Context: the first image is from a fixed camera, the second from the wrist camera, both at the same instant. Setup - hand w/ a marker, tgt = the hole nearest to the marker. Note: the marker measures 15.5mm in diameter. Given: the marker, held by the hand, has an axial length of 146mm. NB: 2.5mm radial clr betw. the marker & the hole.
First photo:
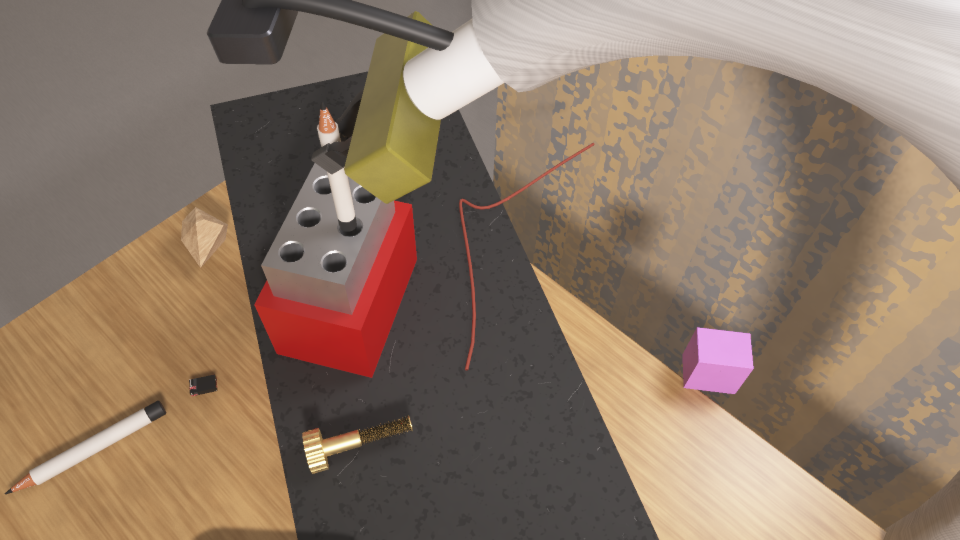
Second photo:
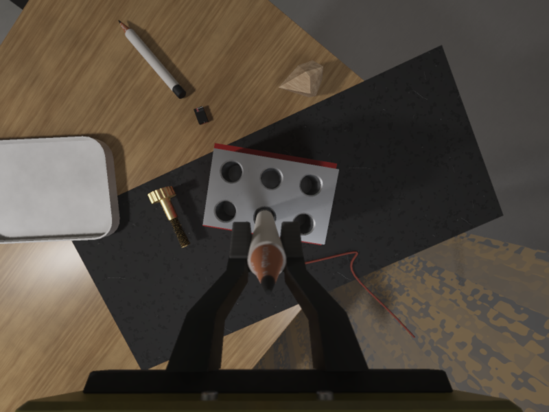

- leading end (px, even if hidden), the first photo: (348, 225)
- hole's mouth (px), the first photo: (350, 226)
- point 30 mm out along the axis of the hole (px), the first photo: (345, 205)
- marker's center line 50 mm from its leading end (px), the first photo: (340, 188)
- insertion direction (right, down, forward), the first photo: [-0.02, 0.56, 0.83]
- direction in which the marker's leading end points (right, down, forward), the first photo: [-0.02, 0.57, 0.82]
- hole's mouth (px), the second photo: (264, 217)
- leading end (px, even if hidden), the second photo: (264, 216)
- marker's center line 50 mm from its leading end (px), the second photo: (265, 226)
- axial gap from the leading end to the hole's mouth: 0.001 m
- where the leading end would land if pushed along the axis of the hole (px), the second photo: (264, 216)
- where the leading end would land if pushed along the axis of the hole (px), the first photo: (348, 226)
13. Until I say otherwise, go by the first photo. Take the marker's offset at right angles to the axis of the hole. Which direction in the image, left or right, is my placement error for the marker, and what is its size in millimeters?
Left, 1 mm
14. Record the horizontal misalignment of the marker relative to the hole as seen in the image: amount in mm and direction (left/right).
1 mm left
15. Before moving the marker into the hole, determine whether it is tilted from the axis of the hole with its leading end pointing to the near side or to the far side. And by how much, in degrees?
0°
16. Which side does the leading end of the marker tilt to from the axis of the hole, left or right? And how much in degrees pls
0°
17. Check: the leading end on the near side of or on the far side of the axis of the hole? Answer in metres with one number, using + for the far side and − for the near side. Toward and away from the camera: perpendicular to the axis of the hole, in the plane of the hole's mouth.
0.000
